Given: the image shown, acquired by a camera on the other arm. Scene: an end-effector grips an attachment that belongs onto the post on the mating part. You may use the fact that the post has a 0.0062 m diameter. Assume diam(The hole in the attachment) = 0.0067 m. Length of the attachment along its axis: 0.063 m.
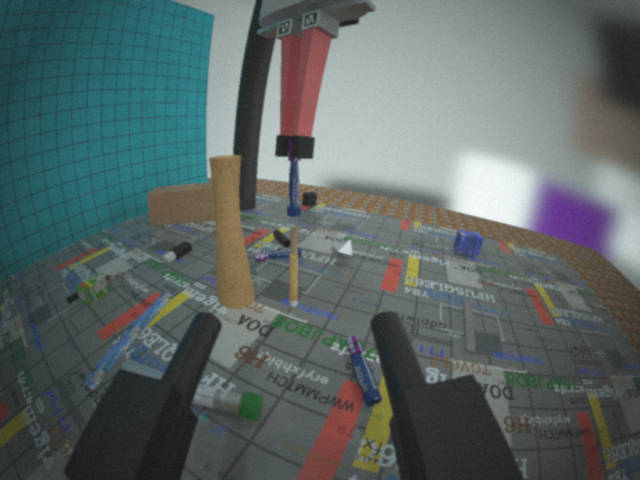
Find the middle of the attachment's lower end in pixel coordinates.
[294, 215]
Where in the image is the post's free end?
[294, 227]
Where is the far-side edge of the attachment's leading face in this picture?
[294, 213]
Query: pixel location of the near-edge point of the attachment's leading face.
[294, 217]
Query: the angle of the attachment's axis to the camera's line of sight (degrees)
73°
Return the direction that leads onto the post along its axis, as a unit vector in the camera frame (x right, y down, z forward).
[-0.06, 0.91, 0.41]
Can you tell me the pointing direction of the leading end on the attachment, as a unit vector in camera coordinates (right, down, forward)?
[-0.03, 0.92, 0.39]
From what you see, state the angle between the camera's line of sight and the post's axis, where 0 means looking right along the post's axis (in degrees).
68°
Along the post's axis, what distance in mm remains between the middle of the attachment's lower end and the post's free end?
10.5 mm
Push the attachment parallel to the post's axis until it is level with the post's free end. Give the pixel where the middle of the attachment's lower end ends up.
[293, 226]
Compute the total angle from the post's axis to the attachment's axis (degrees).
2°
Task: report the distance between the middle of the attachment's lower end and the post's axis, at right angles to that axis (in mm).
2.5 mm
